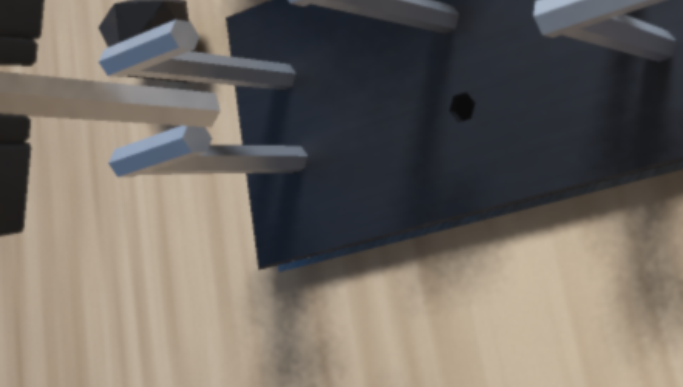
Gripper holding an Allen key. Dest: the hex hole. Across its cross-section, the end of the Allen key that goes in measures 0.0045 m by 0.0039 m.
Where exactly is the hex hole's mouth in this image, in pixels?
(462, 107)

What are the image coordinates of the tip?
(208, 110)

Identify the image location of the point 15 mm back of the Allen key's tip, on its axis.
(72, 99)

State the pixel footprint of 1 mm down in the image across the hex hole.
6.6

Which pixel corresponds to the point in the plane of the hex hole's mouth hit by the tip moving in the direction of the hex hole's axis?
(421, 122)

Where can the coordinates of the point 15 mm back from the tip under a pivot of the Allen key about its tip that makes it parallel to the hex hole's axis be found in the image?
(76, 102)

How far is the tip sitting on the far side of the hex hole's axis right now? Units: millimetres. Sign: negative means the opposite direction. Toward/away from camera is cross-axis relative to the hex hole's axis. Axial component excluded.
7.2

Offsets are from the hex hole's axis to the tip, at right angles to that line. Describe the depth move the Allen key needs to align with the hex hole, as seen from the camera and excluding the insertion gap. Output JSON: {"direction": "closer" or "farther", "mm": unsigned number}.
{"direction": "closer", "mm": 7.2}

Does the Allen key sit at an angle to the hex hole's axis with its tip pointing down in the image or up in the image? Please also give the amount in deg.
1.0 degrees down

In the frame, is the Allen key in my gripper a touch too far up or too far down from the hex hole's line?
down

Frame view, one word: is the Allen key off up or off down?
down

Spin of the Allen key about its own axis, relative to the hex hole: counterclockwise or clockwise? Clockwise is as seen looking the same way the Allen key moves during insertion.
Clockwise

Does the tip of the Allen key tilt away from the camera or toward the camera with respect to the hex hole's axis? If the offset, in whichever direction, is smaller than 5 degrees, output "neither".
neither

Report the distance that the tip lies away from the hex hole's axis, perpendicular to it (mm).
7.8
